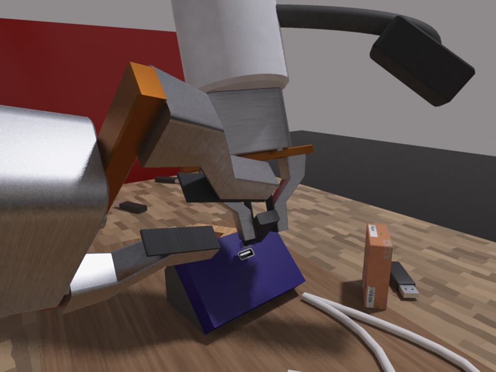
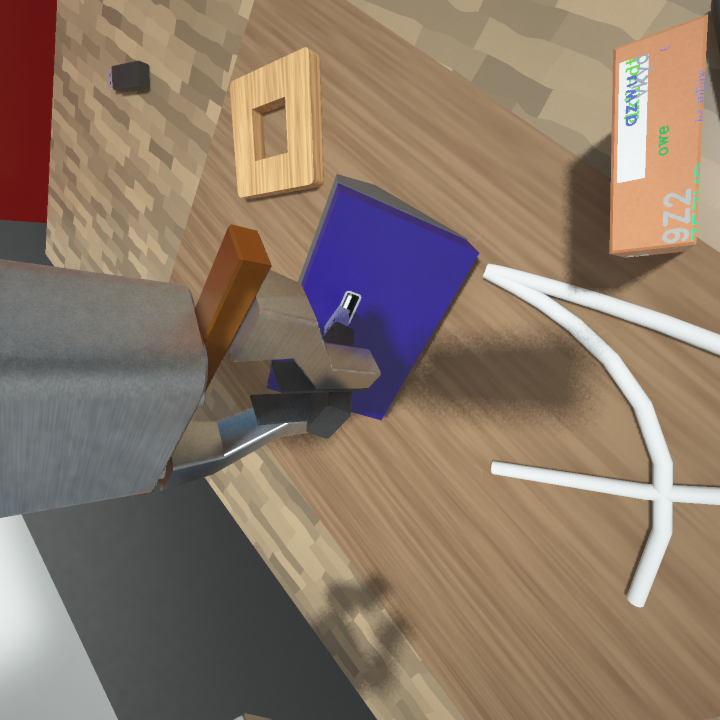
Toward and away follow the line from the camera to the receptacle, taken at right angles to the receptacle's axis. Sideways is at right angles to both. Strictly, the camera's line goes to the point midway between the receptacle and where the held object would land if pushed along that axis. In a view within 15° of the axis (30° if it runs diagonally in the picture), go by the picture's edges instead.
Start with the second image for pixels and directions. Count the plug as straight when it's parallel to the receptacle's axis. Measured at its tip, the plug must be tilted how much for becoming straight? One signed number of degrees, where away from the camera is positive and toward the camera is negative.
+10.6°
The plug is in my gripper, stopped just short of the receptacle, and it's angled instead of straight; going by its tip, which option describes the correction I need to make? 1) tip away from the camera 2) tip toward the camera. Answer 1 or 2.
1
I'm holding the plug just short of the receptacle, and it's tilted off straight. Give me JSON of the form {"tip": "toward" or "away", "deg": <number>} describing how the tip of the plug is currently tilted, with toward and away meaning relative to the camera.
{"tip": "toward", "deg": 10.6}
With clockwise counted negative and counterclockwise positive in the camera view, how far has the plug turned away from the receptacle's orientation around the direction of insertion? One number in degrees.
-8.3°
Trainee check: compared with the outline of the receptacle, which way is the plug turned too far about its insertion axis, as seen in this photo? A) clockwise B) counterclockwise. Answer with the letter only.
A
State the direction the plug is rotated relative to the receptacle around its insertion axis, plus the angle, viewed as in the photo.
clockwise, 8.3°
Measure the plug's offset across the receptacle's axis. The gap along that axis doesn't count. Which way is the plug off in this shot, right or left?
It's off to the left.
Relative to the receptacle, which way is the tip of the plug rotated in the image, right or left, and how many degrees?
Right, 5.0 degrees
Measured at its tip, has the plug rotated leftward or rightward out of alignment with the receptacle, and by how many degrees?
Rightward, 5.0°
